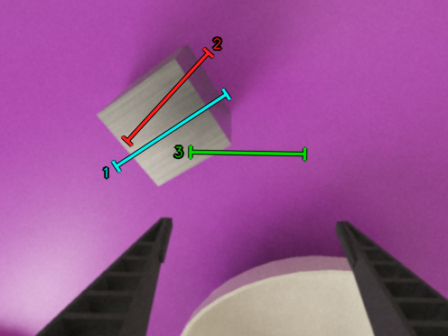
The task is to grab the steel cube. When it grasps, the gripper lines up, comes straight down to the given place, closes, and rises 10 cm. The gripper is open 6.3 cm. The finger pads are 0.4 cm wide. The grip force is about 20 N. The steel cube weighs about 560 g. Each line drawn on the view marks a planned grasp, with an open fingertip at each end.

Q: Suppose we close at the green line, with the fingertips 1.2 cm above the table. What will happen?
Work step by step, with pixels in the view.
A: Open fingertips: (190, 152) and (304, 154)
Way in: a finger hits the steel cube at (178, 174).
Answer: A finger hits the steel cube on the way in.
